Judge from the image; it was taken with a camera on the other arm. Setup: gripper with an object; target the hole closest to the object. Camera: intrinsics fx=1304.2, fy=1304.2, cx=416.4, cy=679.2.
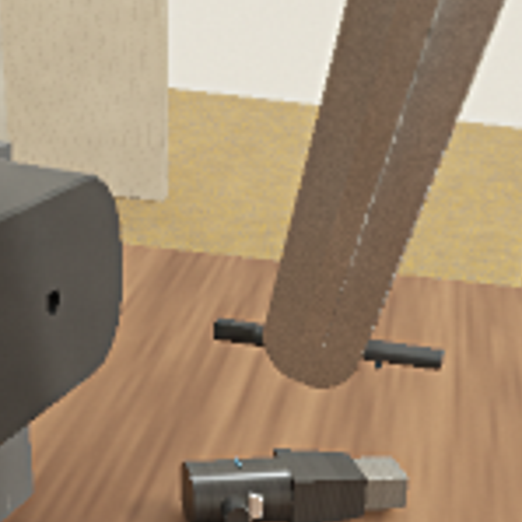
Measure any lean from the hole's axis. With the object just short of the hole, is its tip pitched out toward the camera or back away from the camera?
Out toward the camera

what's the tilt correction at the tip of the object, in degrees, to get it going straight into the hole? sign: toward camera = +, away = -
-4°
